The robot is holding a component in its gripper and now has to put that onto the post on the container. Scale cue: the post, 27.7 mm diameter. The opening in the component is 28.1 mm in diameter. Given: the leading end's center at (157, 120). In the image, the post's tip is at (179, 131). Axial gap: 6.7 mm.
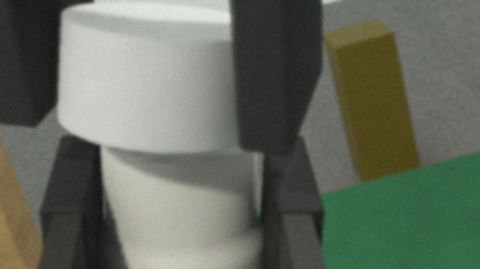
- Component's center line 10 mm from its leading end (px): (161, 59)
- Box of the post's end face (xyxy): [104, 107, 254, 159]
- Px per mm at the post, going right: 5.7
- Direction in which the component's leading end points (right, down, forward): [-0.08, 0.96, 0.26]
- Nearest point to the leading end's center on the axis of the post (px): (178, 94)
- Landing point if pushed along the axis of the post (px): (158, 160)
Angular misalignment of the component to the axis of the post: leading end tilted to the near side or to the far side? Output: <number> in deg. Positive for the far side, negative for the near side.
-2
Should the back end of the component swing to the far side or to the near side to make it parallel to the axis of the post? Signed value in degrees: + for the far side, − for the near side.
-2
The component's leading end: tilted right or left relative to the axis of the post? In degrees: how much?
6 deg left
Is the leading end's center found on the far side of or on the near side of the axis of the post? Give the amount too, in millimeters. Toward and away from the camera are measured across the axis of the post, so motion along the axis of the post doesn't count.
13.4 mm to the near side
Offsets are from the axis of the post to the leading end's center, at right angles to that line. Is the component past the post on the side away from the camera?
No
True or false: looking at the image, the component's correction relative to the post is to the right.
True
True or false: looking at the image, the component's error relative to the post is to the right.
False
